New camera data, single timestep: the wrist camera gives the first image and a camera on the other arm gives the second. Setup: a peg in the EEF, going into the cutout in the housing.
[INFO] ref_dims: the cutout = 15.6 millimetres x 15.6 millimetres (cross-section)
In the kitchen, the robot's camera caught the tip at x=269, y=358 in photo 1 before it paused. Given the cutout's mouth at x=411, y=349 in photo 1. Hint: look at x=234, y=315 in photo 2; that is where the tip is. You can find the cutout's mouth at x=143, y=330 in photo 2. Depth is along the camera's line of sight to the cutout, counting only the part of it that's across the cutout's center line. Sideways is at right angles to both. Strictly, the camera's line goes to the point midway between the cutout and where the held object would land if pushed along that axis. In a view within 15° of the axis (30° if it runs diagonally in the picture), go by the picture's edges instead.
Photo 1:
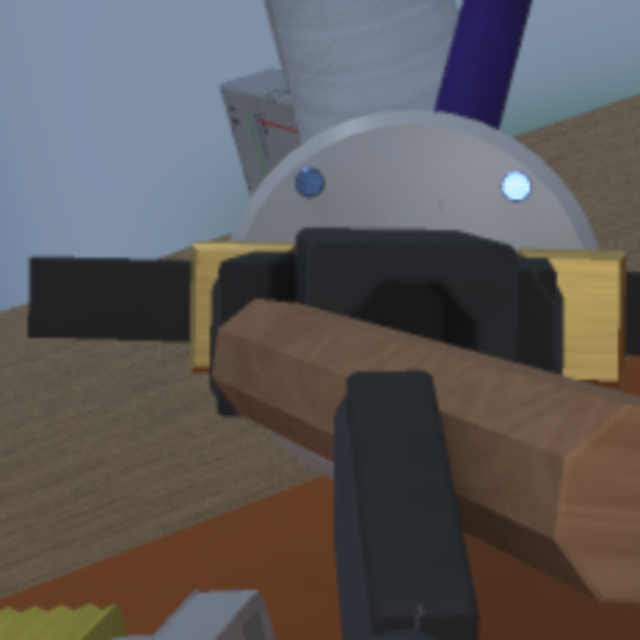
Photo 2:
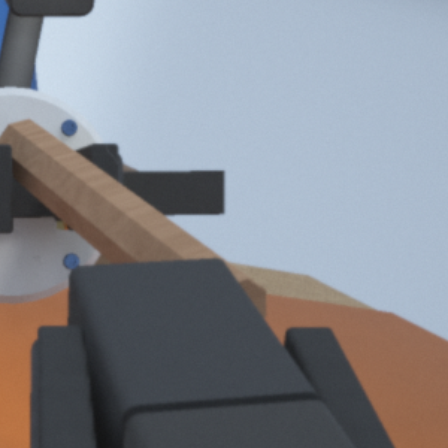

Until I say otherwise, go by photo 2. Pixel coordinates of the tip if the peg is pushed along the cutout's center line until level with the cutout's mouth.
x=242, y=328
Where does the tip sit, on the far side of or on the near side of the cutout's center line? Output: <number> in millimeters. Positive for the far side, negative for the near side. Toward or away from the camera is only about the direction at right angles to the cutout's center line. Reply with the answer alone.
+9.2
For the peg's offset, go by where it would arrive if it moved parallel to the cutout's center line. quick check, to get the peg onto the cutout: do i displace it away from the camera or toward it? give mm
toward the camera, 9.2 mm
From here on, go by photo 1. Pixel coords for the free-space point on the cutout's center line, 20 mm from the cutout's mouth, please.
x=428, y=367
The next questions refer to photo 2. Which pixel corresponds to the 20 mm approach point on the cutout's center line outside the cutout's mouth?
x=116, y=273
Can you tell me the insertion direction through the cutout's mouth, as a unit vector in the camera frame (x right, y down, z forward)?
[0.14, 0.44, -0.89]
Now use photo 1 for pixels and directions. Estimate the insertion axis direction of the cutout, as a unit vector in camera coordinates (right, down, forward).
[-0.02, 0.00, 1.00]
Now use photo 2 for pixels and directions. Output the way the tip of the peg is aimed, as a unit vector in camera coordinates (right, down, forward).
[0.40, 0.40, -0.82]
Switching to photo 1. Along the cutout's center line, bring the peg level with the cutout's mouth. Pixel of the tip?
x=269, y=355
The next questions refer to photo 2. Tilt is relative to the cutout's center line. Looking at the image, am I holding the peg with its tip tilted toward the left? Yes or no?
No
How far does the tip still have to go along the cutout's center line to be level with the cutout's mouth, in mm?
4.2 mm
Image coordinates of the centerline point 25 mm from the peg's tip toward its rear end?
x=159, y=256
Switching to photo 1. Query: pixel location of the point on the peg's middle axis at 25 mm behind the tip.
x=338, y=385
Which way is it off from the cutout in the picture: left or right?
Left
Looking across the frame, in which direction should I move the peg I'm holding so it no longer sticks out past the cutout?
To the right.
